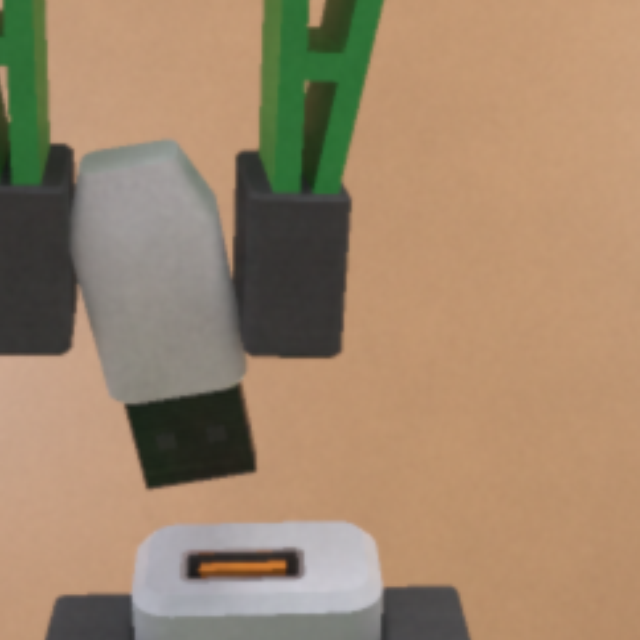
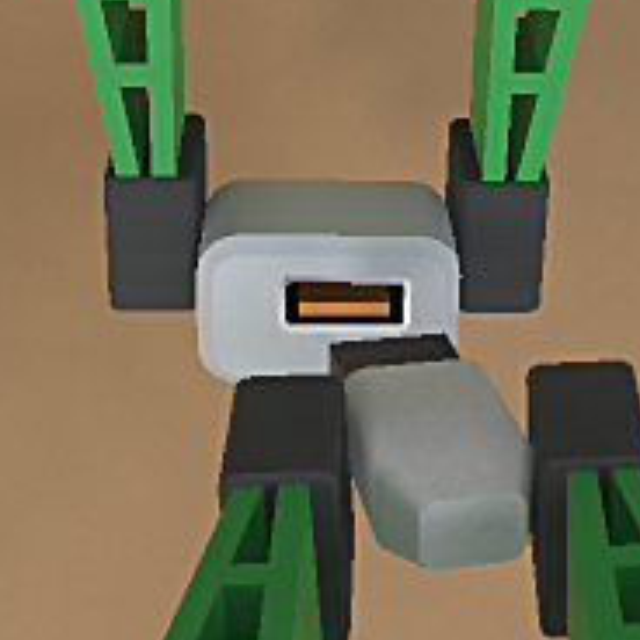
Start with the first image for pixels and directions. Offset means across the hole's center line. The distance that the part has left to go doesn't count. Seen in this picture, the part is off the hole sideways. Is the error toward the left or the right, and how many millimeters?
Toward the left, 4.0 mm
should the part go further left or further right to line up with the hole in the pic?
further right
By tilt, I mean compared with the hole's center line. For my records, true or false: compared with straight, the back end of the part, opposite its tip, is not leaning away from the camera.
True
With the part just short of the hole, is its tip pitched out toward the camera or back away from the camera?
Back away from the camera
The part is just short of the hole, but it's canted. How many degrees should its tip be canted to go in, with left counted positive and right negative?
+9°
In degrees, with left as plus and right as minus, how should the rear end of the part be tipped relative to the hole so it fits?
-9°
